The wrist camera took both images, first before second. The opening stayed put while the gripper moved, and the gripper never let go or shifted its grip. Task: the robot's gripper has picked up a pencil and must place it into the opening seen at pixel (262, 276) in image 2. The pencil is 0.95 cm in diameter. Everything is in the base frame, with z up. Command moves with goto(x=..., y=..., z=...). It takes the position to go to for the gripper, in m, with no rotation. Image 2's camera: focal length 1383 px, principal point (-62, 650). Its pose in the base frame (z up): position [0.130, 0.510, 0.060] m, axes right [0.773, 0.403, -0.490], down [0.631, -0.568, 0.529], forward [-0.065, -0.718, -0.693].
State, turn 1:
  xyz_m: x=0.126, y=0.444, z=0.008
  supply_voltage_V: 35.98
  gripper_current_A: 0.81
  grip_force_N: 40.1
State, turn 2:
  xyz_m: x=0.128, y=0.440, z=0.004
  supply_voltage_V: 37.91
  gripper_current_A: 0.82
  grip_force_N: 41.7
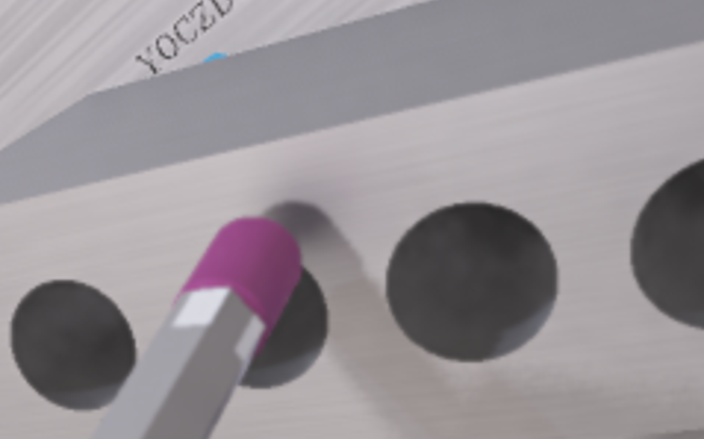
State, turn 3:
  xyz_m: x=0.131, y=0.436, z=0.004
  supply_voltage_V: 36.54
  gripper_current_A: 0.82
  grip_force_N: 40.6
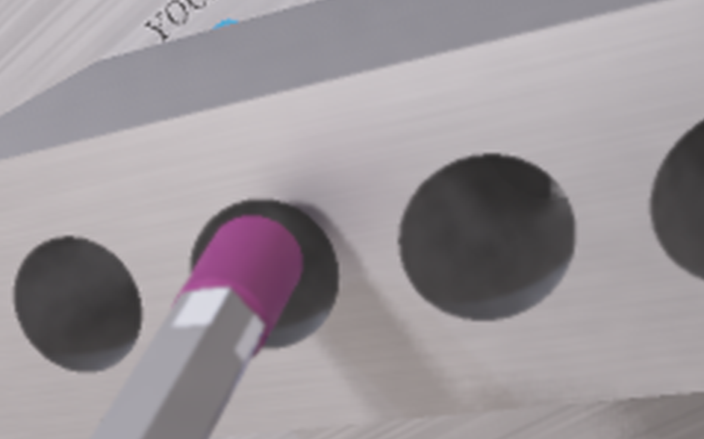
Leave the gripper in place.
goto(x=0.131, y=0.436, z=0.004)
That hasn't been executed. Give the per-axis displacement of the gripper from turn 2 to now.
x=0.003, y=-0.004, z=0.000
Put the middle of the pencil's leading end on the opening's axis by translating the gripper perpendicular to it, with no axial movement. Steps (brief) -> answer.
Now at x=0.131, y=0.436, z=0.004
Move by x=0.001, y=-0.005, z=0.000
x: 0.131 + 0.001 = 0.132
y: 0.436 - 0.005 = 0.431
z: 0.004 + 0.000 = 0.004
Final answer: goto(x=0.132, y=0.431, z=0.004)
